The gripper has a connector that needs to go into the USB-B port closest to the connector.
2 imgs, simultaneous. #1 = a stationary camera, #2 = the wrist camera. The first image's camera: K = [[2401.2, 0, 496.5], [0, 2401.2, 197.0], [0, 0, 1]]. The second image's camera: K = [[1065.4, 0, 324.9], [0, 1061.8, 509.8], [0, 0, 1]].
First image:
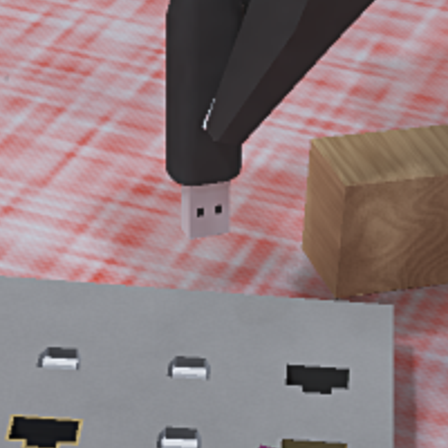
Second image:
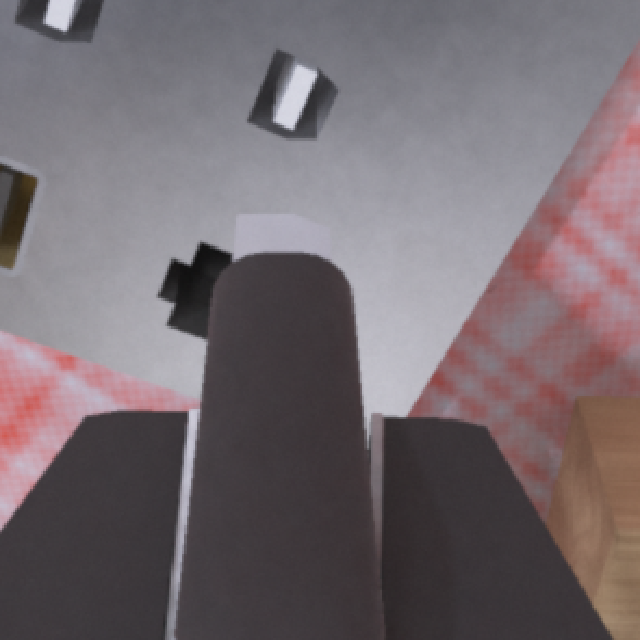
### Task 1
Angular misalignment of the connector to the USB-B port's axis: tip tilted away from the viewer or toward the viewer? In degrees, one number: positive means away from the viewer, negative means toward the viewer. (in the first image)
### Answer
0
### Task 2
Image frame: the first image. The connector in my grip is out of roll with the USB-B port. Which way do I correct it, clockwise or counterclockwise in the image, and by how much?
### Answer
Clockwise, by 23°.
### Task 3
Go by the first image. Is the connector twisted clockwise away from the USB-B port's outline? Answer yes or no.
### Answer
No
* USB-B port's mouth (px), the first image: (189, 367)
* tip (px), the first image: (202, 228)
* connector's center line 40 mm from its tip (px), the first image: (205, 36)
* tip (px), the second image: (284, 258)
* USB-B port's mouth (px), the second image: (294, 100)
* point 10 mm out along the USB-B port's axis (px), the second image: (293, 140)
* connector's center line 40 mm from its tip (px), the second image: (281, 606)
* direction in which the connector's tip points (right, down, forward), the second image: [-0.03, -0.64, 0.77]
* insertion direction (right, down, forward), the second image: [0.00, -0.67, 0.74]
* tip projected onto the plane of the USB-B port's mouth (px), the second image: (291, 108)
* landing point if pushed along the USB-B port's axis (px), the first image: (194, 367)
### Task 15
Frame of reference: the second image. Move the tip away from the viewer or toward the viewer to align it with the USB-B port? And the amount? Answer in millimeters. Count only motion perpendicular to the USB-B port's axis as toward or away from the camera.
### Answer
toward, 0.8 mm
